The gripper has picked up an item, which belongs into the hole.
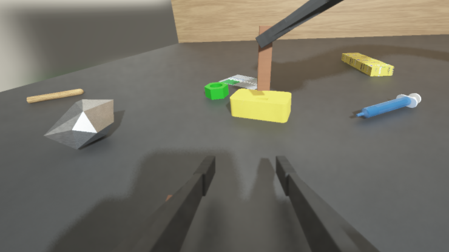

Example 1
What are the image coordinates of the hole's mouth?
(261, 98)
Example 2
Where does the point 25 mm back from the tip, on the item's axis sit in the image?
(264, 68)
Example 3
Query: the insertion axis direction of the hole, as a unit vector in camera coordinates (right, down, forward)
[0.05, 0.91, 0.40]
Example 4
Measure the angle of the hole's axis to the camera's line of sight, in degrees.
67°
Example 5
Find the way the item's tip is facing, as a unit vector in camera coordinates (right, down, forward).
[-0.01, 0.92, 0.38]
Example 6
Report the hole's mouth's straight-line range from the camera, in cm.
23.5 cm
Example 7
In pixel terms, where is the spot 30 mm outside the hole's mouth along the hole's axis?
(261, 74)
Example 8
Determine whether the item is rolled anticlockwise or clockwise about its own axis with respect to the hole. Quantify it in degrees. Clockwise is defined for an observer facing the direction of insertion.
Can't tell exactly from this view: probably between 2° clockwise and 36° anticlockwise. A closer look or another angle would help.
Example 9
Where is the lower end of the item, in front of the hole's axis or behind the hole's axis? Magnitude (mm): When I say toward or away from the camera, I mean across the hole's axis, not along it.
Can't tell exactly from this view: probably between 6.0 mm in front and 7.0 mm behind. I'd look again from closer, or from another side.
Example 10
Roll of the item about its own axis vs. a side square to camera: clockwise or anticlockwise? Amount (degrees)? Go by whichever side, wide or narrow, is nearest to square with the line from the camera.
Unclear from this view: somewhere between 21° clockwise and 18° anticlockwise. I'd look again from closer, or from another side.
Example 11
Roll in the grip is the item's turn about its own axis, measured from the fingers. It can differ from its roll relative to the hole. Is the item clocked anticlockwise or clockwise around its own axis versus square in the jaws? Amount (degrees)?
Can't tell exactly from this view: probably between 11° anticlockwise and 50° anticlockwise. A closer look or another angle would help.
